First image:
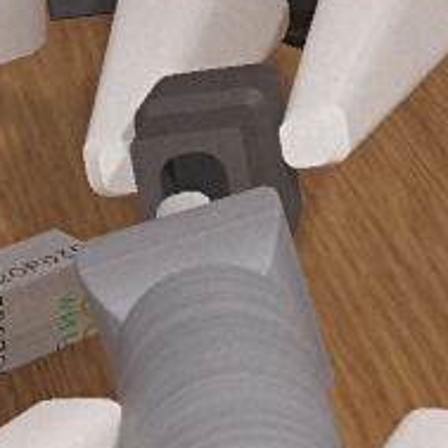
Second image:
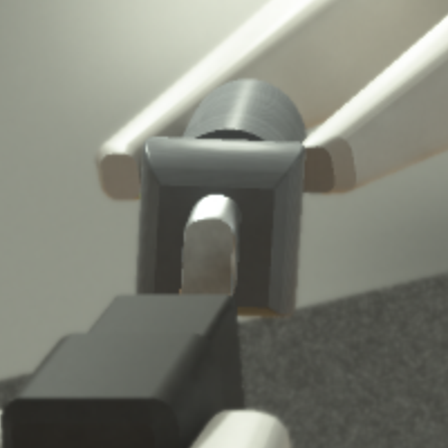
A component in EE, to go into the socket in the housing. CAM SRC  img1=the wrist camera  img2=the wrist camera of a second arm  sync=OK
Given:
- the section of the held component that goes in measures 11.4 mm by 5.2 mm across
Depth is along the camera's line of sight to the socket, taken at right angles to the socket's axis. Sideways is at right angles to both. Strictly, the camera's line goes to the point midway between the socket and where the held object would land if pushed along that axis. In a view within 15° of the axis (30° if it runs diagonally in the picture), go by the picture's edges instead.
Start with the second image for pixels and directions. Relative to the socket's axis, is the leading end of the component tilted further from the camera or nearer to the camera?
Nearer
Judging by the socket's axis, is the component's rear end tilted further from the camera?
Yes
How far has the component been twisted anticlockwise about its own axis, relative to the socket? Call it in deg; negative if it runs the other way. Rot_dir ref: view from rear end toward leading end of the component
5.9
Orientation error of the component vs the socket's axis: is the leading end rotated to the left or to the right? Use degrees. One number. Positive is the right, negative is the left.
5.3
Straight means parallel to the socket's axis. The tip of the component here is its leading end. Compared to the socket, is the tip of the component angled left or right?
Right.
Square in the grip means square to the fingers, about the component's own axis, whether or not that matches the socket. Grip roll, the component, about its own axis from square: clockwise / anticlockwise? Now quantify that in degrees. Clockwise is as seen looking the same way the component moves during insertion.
10.8 degrees anticlockwise
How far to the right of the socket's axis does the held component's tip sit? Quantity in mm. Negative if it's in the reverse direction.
-4.1
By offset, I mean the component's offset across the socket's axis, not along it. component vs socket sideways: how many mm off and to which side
4.1 mm, left
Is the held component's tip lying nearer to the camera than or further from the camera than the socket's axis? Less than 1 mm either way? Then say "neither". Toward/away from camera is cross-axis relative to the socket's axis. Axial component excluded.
neither
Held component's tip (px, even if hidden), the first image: [194, 241]
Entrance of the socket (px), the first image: [198, 211]
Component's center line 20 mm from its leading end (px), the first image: [211, 333]
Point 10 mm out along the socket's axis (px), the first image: [182, 241]
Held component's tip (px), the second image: [207, 268]
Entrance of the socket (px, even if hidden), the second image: [181, 381]
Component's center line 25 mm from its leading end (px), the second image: [226, 208]
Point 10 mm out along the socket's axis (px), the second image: [212, 333]
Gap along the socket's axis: 19.3 mm
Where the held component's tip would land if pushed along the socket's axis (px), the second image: [147, 353]
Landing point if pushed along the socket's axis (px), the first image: [223, 182]
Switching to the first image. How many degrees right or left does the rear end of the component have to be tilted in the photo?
13.8° left.
